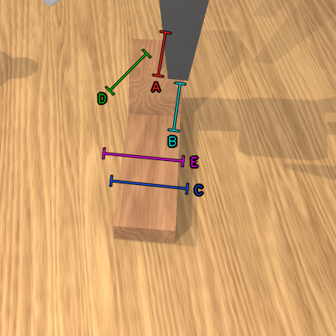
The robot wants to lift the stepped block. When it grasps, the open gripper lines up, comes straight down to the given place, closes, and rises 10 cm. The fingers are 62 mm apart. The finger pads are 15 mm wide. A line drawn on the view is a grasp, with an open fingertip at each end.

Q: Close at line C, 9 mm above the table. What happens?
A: It's held firmly, and lifts cleanly.
